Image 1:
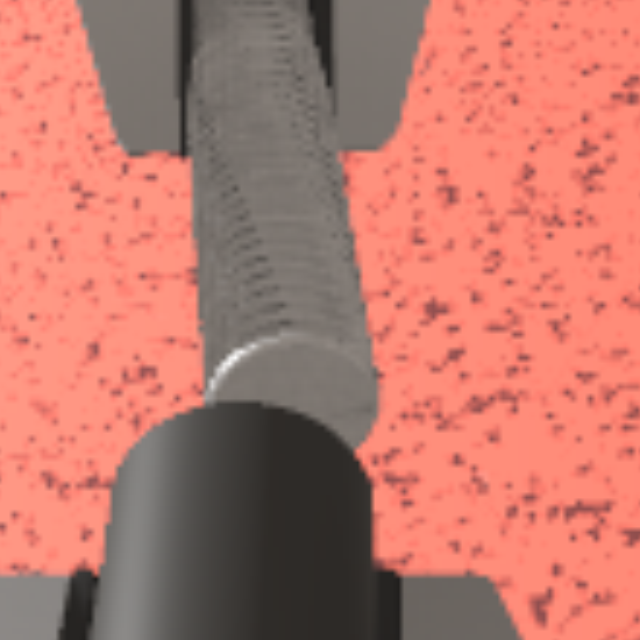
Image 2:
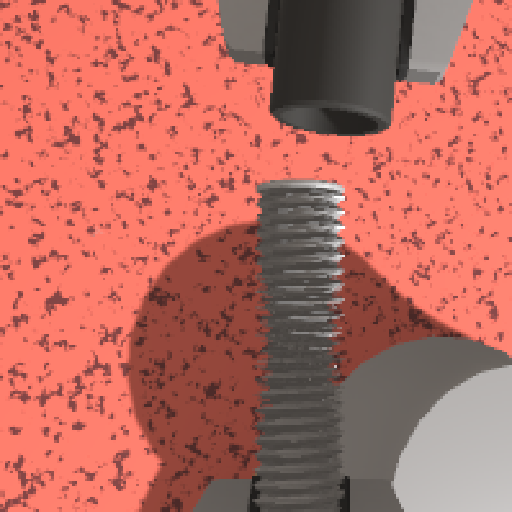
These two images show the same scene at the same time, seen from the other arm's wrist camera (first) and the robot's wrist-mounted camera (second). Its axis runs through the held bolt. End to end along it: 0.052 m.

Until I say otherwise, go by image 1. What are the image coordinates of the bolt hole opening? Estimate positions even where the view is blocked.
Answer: (242, 498)
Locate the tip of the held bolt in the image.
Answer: (294, 410)
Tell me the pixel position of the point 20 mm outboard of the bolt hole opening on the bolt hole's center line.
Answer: (257, 269)
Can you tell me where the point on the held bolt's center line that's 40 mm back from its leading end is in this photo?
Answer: (251, 50)
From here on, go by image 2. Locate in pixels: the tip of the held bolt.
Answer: (300, 186)
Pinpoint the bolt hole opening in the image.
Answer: (329, 121)
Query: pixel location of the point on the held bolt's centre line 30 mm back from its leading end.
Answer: (299, 463)
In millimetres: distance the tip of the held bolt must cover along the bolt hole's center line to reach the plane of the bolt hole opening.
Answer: 7.4 mm
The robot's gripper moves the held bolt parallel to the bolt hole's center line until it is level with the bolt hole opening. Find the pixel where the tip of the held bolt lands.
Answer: (307, 119)
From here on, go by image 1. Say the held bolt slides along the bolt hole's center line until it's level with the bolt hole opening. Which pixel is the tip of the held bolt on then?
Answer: (290, 503)
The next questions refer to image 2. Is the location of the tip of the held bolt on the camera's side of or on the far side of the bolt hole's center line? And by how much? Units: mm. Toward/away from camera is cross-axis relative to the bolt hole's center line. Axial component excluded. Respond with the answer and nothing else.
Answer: far side, 0.4 mm
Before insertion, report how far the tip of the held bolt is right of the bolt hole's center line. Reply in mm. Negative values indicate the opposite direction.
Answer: -2.5
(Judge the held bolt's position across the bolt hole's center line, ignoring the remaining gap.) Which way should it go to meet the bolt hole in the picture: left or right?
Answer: Right
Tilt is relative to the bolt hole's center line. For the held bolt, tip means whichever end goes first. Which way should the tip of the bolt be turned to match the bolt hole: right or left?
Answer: Right
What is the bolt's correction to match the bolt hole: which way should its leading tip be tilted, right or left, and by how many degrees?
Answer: Right, 6 degrees
